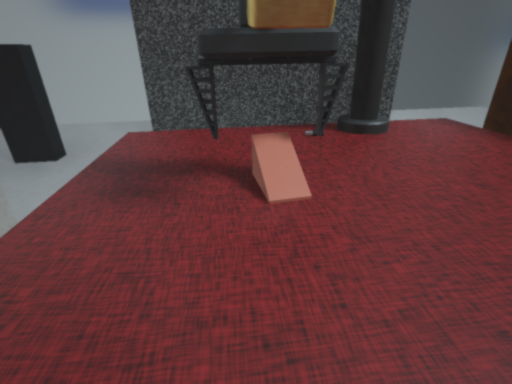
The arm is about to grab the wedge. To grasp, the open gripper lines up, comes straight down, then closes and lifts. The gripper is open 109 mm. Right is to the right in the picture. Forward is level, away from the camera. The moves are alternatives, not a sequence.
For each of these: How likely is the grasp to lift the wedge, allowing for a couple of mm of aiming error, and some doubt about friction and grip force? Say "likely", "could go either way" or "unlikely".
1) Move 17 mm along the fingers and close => likely
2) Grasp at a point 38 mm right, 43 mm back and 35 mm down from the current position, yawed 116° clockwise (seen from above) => unlikely
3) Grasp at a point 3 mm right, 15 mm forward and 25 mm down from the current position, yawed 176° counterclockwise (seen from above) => unlikely
